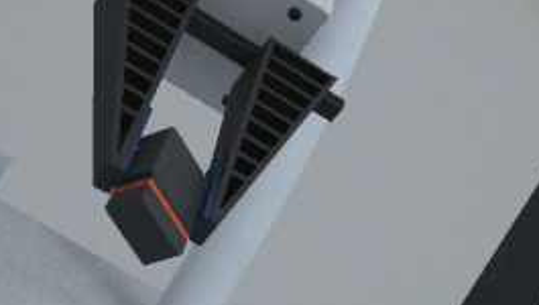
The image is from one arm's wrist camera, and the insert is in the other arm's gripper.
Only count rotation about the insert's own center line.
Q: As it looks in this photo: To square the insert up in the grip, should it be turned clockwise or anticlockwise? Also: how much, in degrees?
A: anticlockwise, 30°
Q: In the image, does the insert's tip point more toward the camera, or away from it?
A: toward
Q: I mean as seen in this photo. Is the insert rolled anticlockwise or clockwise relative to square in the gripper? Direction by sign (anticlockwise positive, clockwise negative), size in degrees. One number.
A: -30
